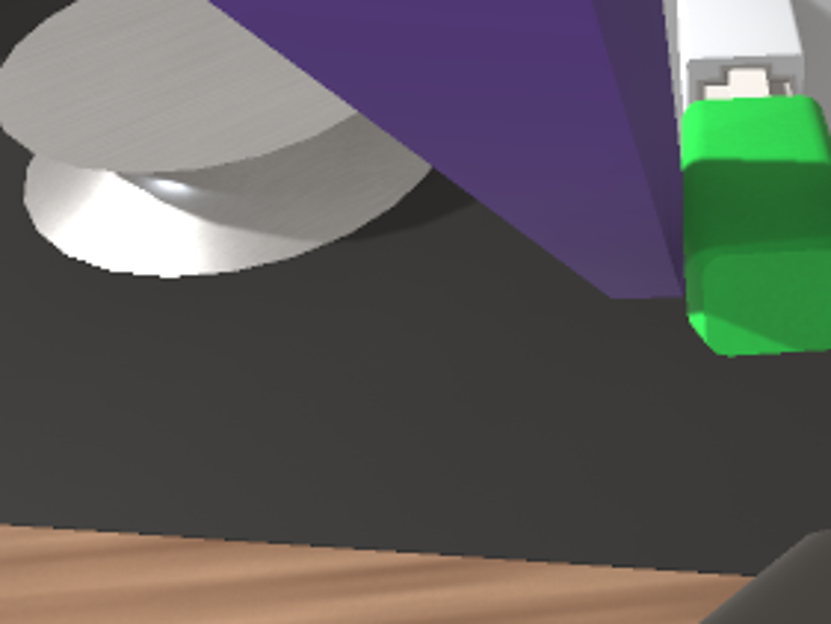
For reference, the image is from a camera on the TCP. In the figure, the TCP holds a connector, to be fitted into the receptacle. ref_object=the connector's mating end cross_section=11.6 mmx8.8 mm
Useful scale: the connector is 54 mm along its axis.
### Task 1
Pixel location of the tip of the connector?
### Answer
[747, 106]
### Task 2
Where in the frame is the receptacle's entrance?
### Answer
[745, 102]
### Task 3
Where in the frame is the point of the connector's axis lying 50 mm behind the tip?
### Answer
[774, 282]
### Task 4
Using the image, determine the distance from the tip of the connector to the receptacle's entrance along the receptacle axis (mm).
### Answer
3 mm
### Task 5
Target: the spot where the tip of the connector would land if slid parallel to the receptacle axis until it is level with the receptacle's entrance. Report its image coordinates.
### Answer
[745, 95]
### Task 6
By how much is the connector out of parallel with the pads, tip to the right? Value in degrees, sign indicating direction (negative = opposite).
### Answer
-4
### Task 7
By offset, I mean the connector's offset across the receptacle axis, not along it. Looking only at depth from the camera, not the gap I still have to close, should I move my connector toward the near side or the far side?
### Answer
Toward the far side.
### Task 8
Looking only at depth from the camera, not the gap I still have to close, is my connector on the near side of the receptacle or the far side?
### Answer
It's on the near side.
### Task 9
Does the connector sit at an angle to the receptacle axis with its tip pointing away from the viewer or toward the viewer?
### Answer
Away
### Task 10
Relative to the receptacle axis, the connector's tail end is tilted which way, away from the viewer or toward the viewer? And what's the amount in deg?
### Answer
Toward, 15°
